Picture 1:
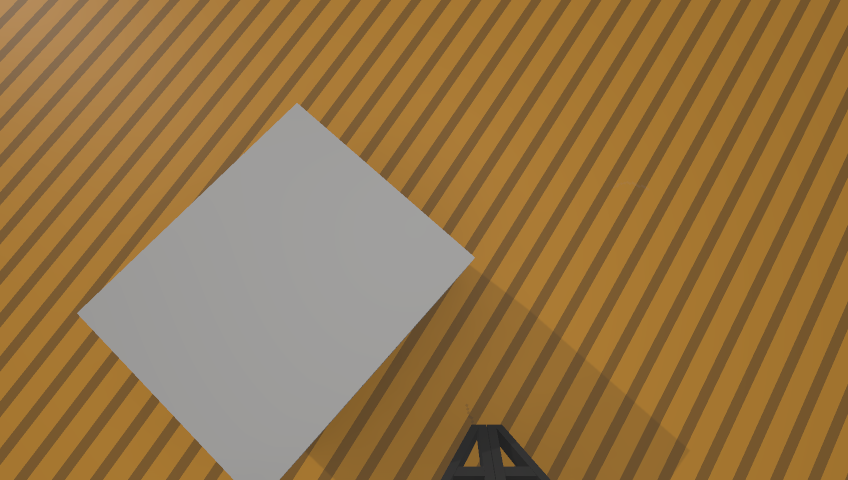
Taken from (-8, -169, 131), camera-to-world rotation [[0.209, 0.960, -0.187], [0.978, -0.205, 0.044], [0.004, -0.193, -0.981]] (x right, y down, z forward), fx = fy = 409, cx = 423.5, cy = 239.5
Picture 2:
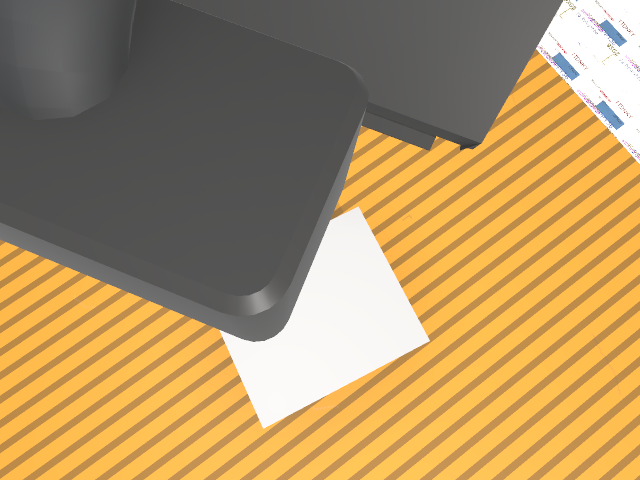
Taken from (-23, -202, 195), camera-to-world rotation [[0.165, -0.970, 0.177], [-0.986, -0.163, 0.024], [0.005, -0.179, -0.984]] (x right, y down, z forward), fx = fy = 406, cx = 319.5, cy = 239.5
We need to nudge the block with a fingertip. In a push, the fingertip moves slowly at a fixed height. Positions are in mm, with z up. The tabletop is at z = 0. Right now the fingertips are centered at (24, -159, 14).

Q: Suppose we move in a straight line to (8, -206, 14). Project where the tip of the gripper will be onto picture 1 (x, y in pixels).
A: (301, 410)

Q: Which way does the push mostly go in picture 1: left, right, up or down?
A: left

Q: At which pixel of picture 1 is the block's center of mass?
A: (301, 290)

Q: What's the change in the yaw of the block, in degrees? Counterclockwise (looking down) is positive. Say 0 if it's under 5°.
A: -15

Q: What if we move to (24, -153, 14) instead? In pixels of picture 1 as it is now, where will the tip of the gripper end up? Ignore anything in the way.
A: (506, 425)
